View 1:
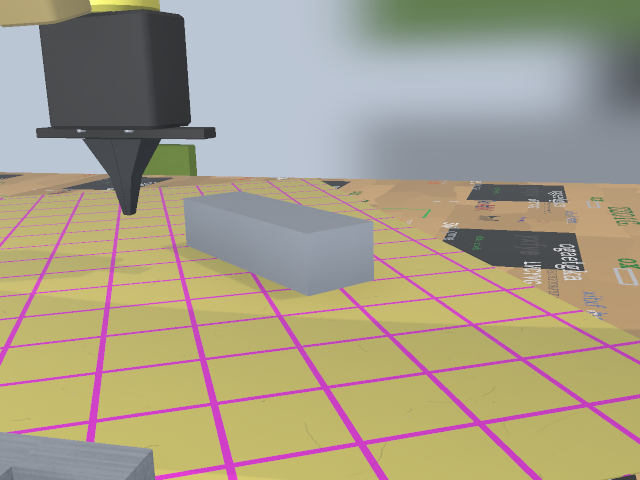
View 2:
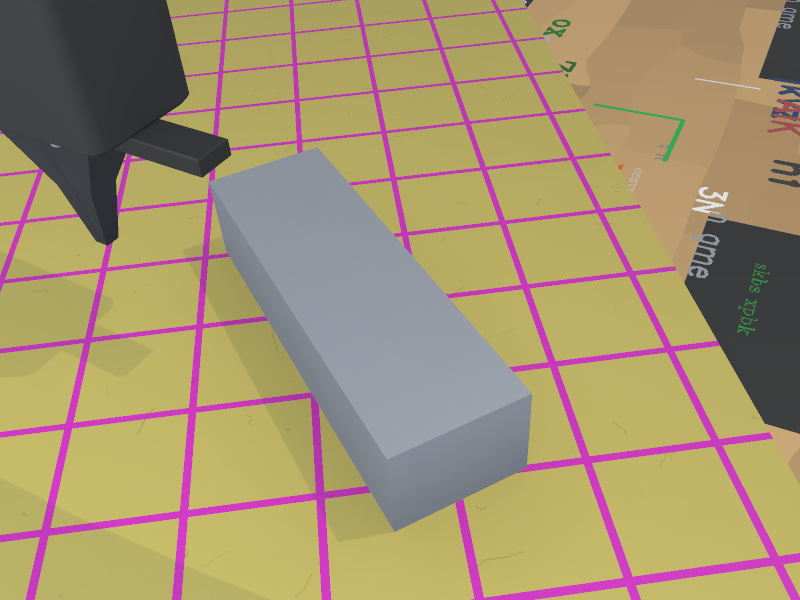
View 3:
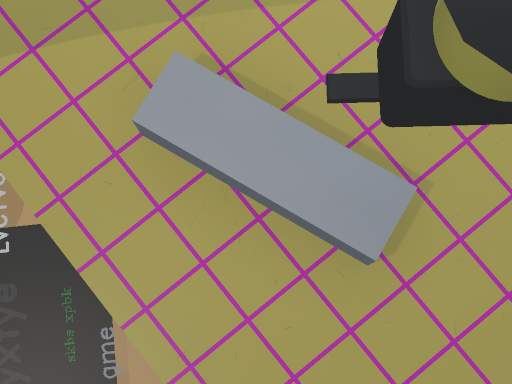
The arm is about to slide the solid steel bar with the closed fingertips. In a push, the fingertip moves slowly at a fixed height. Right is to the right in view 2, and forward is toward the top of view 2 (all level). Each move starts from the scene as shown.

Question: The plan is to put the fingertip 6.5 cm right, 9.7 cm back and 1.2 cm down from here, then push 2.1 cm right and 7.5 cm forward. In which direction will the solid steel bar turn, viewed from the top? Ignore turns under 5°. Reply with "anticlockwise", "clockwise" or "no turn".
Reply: anticlockwise

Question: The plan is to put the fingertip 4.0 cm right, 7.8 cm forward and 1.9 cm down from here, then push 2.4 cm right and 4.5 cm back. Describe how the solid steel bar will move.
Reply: It slides along with almost no turn.

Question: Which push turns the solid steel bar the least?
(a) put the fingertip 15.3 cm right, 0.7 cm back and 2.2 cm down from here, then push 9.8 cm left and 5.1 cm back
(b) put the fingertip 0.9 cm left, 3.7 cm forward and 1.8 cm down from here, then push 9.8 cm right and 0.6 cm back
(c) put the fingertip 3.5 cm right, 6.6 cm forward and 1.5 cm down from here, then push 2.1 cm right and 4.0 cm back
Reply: (c)

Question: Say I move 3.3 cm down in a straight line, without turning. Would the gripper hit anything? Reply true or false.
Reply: true

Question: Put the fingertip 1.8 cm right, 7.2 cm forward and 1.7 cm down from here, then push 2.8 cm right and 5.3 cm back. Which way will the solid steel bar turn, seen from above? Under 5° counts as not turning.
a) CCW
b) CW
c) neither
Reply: c

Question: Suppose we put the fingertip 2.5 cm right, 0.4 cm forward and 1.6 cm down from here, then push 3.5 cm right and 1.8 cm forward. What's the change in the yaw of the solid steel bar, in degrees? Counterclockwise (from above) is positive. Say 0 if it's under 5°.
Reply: -20

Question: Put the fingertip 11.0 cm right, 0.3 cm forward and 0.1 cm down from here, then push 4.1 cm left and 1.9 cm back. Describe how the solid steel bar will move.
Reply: It slides, and turns counterclockwise by about 25° (seen from above).

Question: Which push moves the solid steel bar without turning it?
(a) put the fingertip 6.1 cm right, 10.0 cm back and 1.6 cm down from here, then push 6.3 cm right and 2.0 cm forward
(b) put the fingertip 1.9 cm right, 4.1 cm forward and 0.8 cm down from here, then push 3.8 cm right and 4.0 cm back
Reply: (b)
